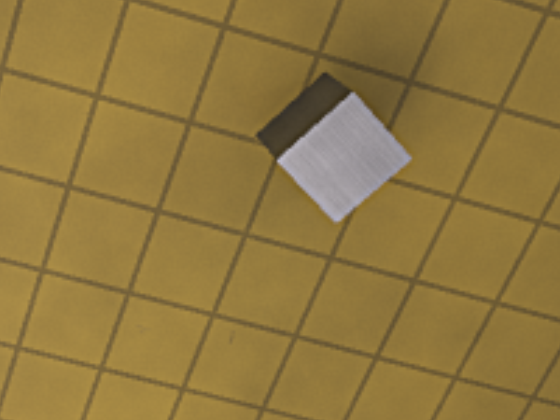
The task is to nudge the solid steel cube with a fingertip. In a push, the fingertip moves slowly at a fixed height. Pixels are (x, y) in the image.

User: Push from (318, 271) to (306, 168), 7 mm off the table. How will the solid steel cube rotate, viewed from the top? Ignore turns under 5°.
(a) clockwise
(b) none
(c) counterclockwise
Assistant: a
